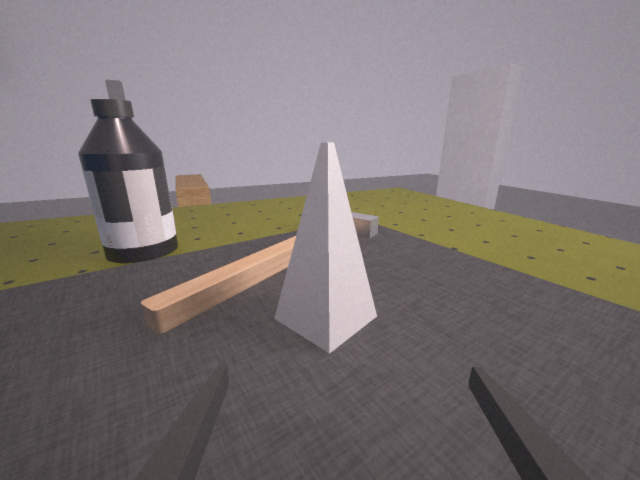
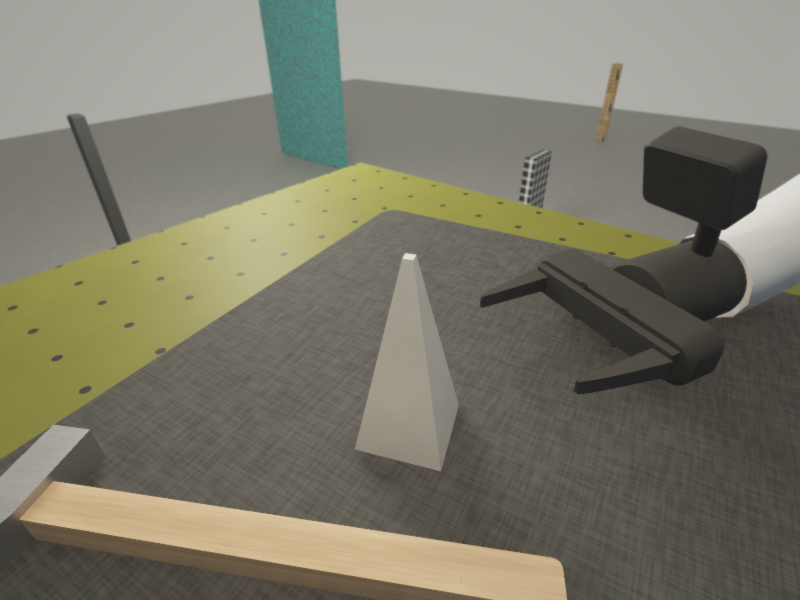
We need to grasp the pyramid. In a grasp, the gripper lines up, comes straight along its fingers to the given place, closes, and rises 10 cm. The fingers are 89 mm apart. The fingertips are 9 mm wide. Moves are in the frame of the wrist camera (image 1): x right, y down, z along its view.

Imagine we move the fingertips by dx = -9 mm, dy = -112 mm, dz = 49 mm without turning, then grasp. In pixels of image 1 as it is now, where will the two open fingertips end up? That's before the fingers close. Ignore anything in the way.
[239, 122] and [406, 122]

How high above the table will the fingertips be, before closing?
120 mm

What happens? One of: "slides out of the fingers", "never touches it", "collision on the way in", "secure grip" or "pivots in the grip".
never touches it

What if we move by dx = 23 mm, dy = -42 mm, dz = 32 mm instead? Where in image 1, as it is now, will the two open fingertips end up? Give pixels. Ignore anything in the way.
[296, 255] and [483, 255]

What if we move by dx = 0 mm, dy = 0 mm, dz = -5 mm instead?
[223, 380] and [477, 382]

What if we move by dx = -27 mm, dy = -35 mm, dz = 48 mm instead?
[206, 268] and [373, 268]
